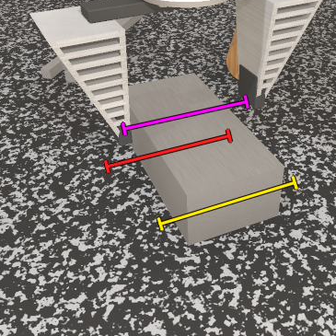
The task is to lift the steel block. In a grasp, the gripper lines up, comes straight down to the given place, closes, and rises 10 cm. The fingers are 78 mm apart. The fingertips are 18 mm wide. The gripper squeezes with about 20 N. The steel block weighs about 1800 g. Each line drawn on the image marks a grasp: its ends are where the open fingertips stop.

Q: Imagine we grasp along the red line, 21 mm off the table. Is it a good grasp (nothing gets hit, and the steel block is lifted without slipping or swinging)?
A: No
